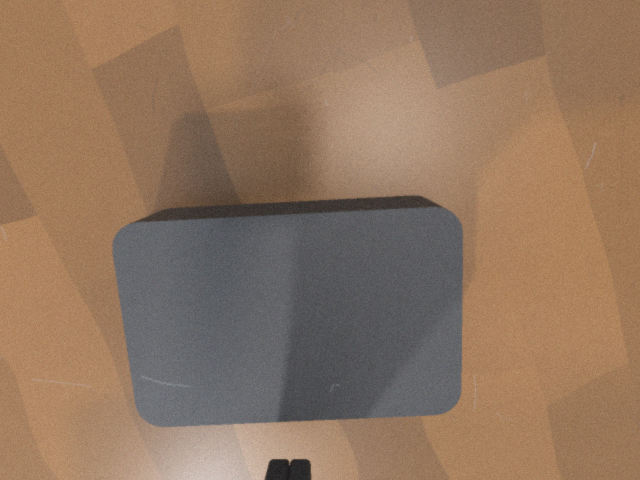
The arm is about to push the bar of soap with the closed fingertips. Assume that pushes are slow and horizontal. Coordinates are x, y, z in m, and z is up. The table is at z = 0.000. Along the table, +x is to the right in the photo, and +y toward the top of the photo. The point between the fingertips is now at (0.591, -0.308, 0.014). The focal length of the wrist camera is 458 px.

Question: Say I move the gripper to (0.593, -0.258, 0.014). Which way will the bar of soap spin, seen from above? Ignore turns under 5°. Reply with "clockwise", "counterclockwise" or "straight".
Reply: straight
